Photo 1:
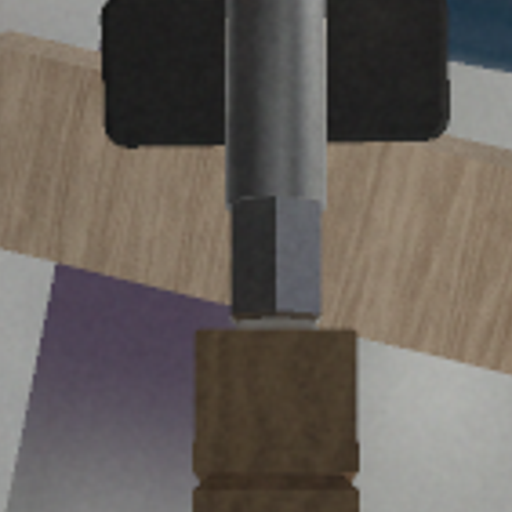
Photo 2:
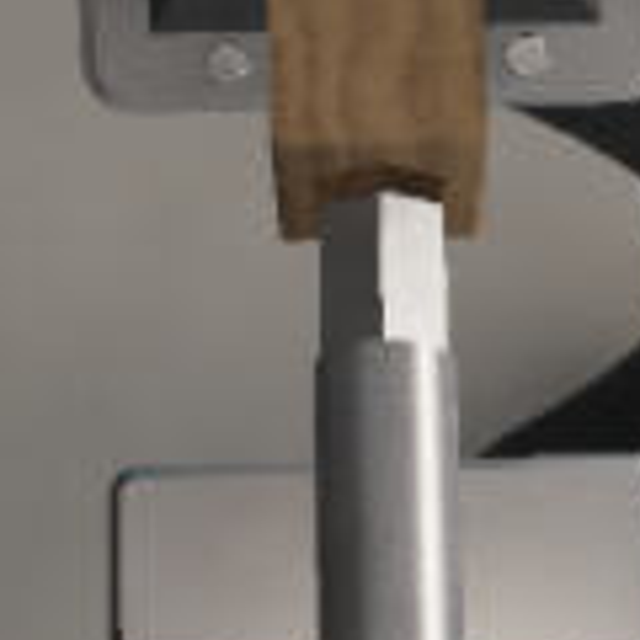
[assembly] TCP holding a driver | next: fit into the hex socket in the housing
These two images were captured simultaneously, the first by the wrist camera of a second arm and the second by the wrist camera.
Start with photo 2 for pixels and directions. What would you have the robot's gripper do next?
It's lined up and straight, so push it straight in.

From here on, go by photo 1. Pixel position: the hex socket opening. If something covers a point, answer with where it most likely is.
(275, 340)

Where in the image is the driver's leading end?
(275, 324)

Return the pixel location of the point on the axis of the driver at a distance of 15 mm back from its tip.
(275, 150)

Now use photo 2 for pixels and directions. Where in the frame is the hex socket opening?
(380, 194)

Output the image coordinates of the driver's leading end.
(380, 214)

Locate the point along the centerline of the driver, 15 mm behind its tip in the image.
(386, 443)

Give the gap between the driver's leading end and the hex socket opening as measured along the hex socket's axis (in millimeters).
1.4

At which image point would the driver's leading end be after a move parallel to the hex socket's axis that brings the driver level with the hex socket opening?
(380, 194)

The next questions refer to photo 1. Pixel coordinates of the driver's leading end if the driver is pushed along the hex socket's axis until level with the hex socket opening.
(275, 340)
